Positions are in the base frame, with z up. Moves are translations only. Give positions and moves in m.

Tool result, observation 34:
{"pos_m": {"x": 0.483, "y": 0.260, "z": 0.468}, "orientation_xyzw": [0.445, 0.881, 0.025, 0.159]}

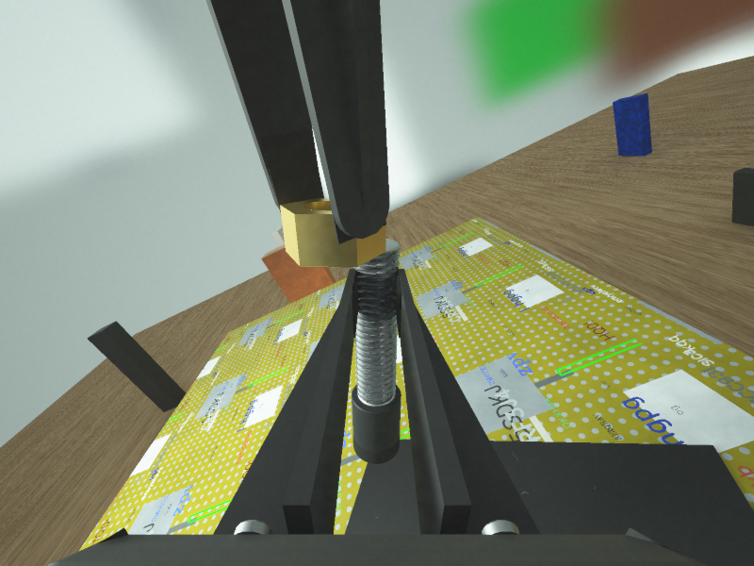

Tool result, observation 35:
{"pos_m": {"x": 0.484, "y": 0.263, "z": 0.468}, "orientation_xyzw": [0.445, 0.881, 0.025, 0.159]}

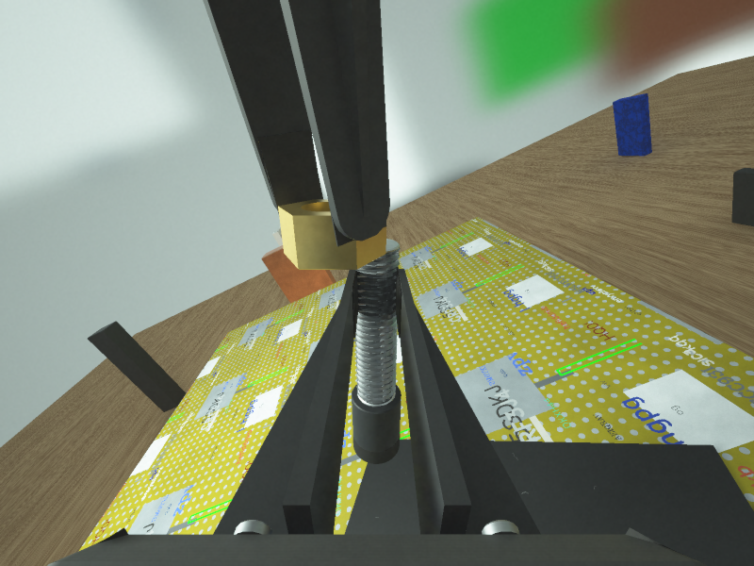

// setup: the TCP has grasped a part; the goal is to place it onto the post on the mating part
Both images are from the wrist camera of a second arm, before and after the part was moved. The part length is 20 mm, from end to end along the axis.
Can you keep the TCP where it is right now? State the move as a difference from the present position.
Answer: {"x": 0.000, "y": 0.000, "z": 0.000}
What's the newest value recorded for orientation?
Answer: [0.445, 0.881, 0.025, 0.159]
